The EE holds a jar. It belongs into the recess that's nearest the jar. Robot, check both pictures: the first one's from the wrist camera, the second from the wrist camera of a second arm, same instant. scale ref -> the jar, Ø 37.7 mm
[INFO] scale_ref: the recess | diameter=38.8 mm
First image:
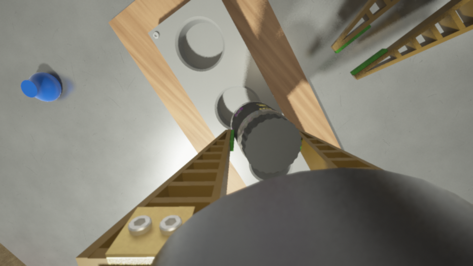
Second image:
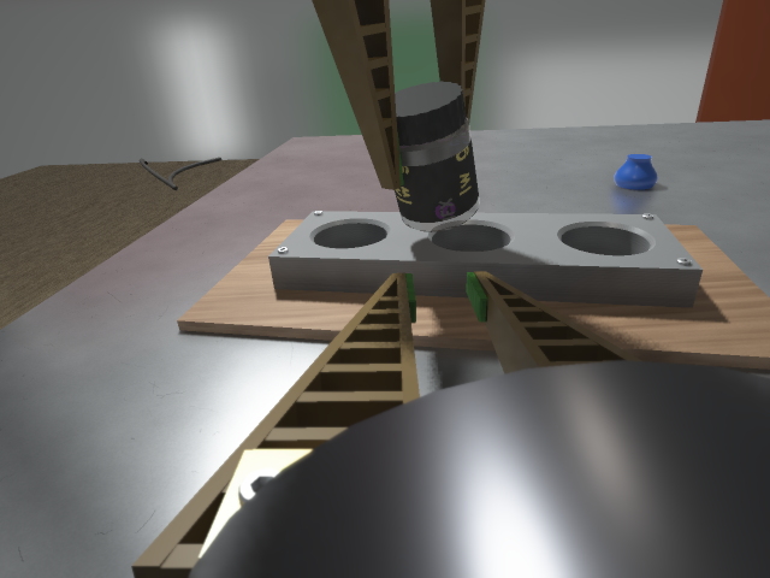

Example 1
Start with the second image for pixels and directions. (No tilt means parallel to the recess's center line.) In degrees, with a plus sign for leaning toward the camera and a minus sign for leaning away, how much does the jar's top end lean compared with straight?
+12.5°

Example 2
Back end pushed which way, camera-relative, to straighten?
Away from the camera.

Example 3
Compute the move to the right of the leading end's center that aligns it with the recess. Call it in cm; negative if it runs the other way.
1.48

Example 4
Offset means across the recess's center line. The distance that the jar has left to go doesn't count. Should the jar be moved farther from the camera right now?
Yes

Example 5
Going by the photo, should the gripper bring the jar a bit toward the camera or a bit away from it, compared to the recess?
A bit away from the camera, 6.4 mm.

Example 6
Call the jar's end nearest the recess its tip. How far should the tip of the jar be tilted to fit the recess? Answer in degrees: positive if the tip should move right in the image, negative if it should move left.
-8.7°

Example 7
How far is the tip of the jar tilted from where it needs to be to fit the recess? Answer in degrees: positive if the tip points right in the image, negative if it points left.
+8.7°

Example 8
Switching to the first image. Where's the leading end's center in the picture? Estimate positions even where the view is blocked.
[252, 122]

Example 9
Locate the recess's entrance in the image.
[237, 109]

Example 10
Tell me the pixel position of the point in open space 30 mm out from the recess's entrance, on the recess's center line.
[234, 117]

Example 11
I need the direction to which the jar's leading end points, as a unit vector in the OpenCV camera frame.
[-0.17, -0.31, 0.93]

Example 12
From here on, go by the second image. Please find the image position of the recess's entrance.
[470, 234]

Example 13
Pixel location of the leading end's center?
[440, 211]

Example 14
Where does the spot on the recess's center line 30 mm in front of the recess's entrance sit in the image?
[472, 175]

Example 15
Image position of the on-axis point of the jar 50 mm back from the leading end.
[420, 109]

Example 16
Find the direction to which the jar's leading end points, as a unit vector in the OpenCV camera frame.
[0.24, 0.76, 0.61]

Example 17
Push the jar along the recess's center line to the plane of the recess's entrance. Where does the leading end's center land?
[440, 239]

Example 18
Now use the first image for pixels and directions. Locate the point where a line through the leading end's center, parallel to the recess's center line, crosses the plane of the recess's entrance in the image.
[252, 118]

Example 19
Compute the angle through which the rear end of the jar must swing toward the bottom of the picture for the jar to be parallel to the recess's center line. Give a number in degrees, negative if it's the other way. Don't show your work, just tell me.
-0.2
